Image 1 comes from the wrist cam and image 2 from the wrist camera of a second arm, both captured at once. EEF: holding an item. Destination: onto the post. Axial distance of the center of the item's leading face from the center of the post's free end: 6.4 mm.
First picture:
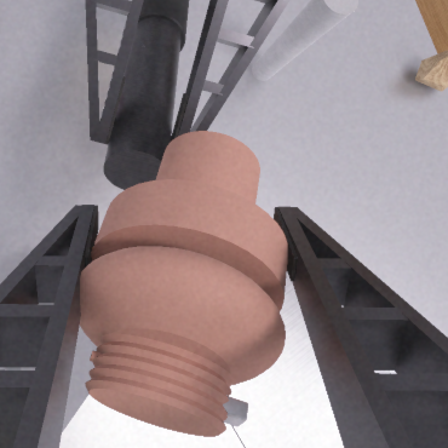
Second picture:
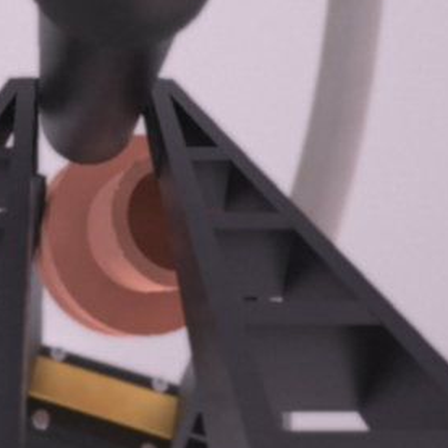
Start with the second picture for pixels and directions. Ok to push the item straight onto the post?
Not yet. Swing the item's rear end 8.2° right, pivoting on its leading end. Shift the item 17 mm left and 18 mm up in the image. Then guide it straight on.
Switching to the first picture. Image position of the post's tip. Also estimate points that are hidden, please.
[135, 172]
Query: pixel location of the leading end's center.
[211, 165]
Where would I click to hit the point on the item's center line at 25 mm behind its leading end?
[193, 243]
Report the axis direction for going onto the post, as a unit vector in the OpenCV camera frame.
[0.09, -0.73, 0.68]
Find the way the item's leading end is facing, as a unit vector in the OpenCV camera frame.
[0.24, -0.70, 0.67]
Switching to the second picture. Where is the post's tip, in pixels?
[87, 117]
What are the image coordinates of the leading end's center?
[176, 217]
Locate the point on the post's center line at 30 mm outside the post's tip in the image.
[81, 151]
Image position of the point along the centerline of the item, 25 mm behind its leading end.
[142, 229]
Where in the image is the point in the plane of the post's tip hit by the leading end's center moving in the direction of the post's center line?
[181, 212]
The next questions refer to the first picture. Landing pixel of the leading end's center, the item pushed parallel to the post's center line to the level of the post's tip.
[211, 147]
